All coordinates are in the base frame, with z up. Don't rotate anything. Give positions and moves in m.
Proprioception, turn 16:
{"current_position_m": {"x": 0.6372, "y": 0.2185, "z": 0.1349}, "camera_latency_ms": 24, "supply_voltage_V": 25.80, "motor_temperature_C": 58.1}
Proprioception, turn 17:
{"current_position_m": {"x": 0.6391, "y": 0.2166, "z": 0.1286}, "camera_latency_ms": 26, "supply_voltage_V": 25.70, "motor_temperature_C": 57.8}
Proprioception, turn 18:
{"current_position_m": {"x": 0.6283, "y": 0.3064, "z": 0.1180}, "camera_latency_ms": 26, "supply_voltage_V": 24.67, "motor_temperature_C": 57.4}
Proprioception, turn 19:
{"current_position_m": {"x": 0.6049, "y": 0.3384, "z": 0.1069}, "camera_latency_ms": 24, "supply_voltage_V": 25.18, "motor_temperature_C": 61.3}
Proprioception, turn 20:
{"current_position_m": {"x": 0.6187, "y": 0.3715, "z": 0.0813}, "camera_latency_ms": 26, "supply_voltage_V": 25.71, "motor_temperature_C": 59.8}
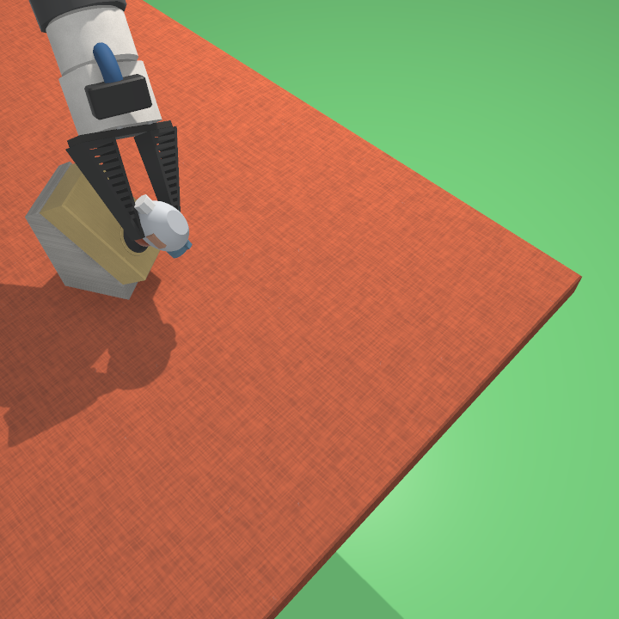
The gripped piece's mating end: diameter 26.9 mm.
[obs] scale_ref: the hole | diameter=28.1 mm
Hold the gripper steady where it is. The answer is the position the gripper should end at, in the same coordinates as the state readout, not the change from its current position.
{"x": 0.6187, "y": 0.3715, "z": 0.0813}
